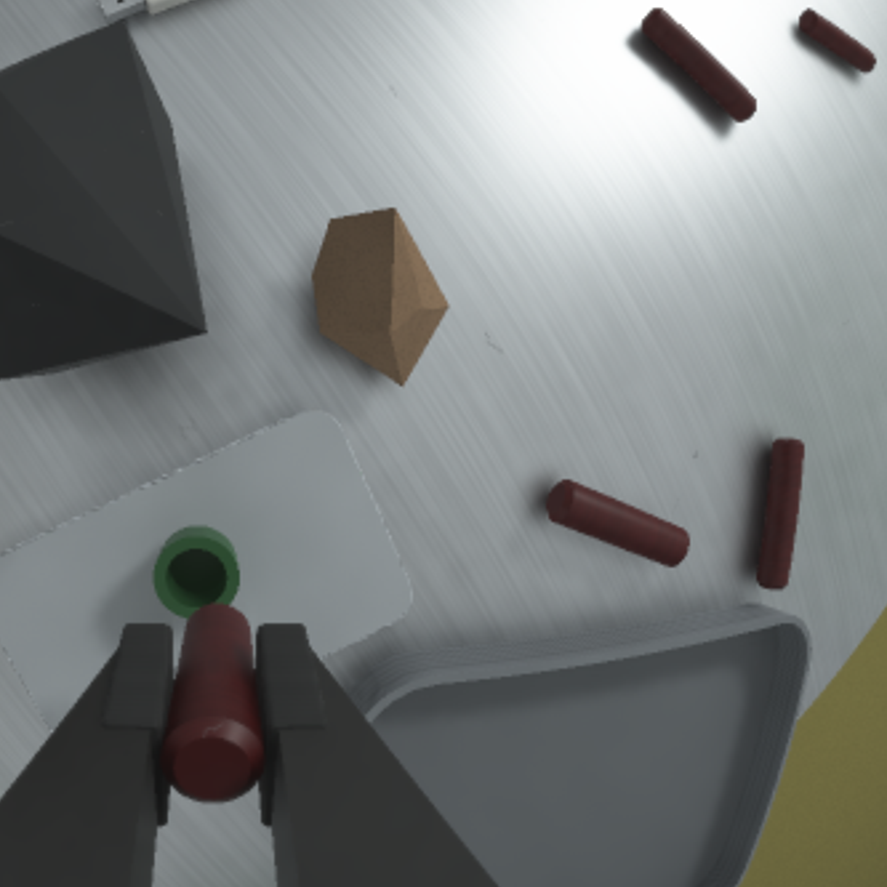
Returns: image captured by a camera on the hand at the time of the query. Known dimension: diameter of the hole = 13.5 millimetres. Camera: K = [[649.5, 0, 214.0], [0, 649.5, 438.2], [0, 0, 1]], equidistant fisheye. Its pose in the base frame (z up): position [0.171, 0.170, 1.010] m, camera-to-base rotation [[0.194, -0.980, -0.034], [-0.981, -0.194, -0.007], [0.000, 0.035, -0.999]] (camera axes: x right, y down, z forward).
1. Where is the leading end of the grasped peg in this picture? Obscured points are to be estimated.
[217, 631]
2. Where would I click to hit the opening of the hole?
[196, 578]
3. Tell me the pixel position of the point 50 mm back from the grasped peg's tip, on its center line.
[212, 768]
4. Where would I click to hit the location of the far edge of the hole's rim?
[195, 607]
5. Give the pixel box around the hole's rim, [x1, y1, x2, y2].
[165, 548, 227, 607]
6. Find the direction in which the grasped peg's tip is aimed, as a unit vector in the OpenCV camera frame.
[0.02, -0.04, 1.00]
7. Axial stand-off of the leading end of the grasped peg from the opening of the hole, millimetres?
Unclear from nearly end-on: about 16 to 32 mm. A side view would help.
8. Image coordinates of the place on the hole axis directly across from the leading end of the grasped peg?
[193, 607]
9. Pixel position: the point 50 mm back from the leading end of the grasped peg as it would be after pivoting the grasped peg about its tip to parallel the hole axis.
[219, 767]
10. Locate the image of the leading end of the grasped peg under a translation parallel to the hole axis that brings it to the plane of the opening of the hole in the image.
[217, 599]
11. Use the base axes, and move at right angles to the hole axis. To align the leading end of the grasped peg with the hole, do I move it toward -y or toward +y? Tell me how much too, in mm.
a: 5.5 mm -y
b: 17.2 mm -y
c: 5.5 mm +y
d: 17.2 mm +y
c
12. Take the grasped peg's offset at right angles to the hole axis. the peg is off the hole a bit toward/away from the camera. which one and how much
away, 4.7 mm
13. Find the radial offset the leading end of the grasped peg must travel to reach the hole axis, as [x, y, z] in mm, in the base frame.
[3.9, 5.5, 0.0]
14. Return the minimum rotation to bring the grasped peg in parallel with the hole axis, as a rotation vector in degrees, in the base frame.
[1, 0, 0]
